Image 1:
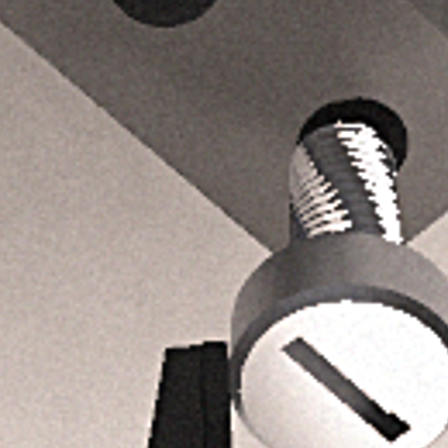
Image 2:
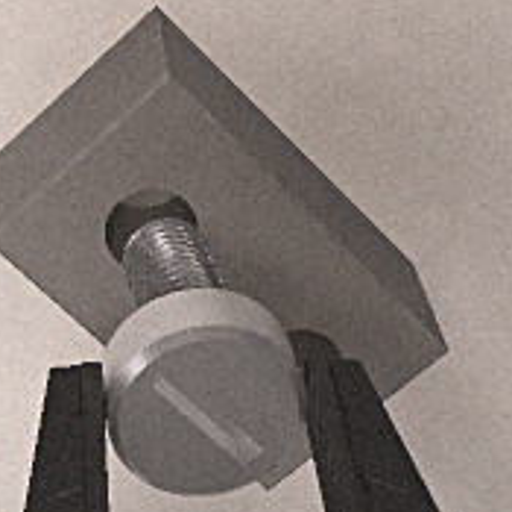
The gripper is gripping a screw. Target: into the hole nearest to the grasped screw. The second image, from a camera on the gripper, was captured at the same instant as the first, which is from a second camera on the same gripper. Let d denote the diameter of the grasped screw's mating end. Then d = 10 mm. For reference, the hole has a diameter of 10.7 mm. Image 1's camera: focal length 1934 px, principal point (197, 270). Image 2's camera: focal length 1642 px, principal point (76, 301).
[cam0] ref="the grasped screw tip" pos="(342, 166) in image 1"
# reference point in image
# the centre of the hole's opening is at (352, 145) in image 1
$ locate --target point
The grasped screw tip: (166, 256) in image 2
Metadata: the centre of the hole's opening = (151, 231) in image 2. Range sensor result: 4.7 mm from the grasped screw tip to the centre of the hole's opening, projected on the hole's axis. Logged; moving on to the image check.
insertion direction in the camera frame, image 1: [-0.01, -0.58, 0.82]
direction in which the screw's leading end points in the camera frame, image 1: [0.05, -0.58, 0.82]
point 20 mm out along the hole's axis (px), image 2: (161, 318)
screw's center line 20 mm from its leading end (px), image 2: (189, 347)
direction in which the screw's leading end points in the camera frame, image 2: [-0.07, -0.48, 0.87]
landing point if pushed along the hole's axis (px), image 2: (163, 237)
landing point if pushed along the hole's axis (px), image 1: (338, 139)
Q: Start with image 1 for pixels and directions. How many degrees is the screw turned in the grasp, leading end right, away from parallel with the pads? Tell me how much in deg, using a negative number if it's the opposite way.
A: 4
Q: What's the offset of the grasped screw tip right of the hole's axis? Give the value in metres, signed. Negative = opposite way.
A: -0.0012
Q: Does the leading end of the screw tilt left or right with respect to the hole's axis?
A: right
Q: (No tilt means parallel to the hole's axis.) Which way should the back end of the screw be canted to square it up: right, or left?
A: It should be canted right.
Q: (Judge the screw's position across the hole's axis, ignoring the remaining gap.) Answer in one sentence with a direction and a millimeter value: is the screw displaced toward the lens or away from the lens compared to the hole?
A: It is displaced 0.9 mm toward the lens.
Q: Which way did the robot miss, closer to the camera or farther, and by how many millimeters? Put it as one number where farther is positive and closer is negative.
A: -0.9 mm
